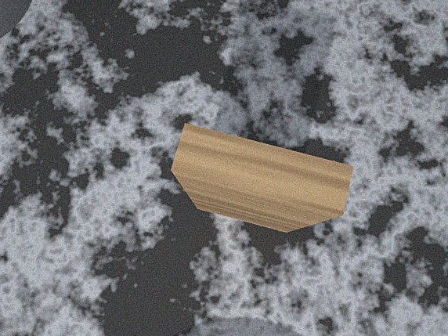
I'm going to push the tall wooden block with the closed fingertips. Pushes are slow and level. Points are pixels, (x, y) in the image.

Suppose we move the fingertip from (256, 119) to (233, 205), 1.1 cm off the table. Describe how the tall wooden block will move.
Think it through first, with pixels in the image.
In the image, it goes mostly down.
The center of mass is at (251, 194). Projected to the push's height, it's at (245, 205).
The push's line passes left of the center of mass.
Pushing down, left of the center of mass, turns it counterclockwise.
Answer: It slides, and turns counterclockwise by about 15° (seen from above).
